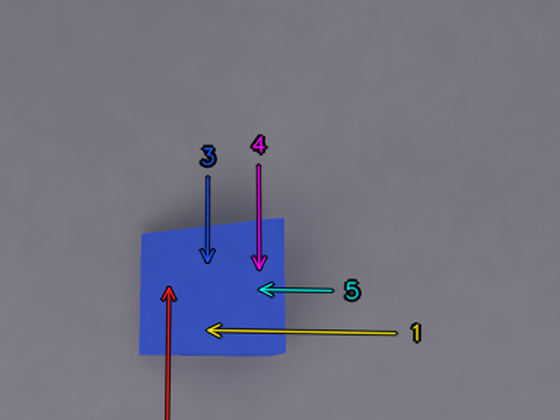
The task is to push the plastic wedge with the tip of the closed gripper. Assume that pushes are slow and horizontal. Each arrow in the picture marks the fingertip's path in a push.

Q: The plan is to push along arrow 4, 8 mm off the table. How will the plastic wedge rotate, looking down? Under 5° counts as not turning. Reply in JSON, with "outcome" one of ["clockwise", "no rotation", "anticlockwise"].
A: {"outcome": "clockwise"}
